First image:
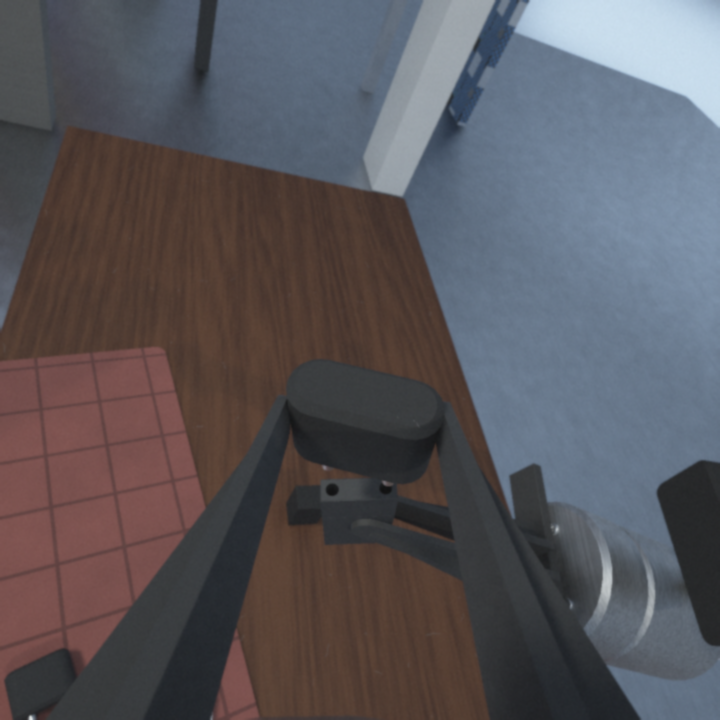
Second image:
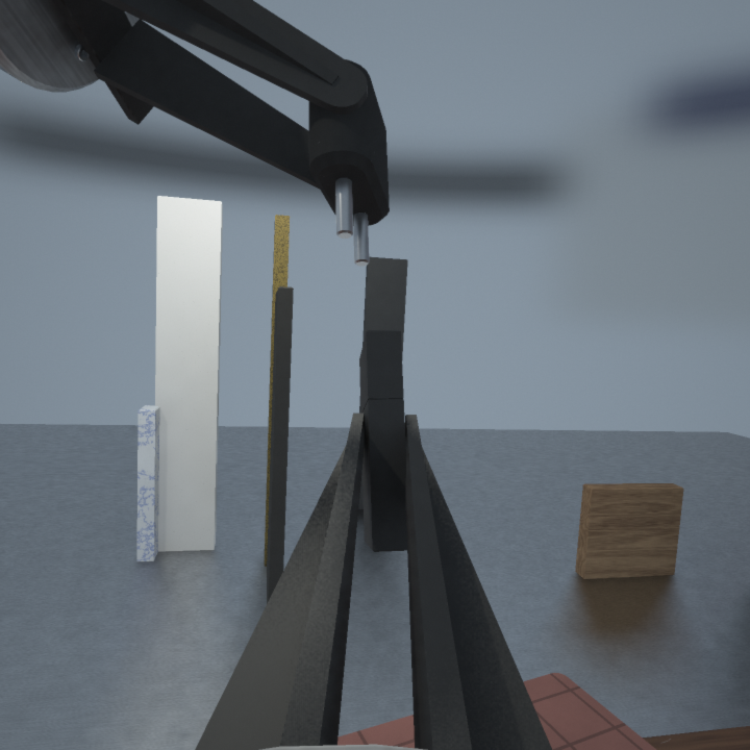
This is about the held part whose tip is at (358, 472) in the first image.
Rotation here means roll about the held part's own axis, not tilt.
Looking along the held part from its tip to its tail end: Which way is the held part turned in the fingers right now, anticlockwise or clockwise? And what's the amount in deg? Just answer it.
Anticlockwise, 12°
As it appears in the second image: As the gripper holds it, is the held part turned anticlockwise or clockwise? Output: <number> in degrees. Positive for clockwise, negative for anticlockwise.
-12
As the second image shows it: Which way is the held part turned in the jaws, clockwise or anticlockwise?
Anticlockwise
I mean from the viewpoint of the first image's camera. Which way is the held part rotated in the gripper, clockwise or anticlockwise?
Clockwise
